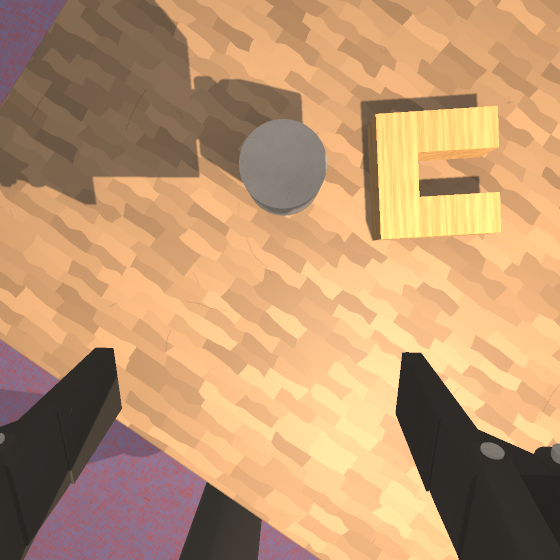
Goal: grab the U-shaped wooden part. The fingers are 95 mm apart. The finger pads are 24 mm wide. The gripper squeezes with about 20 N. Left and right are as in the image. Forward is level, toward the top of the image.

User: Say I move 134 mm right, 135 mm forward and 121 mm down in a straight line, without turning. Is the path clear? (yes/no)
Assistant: yes
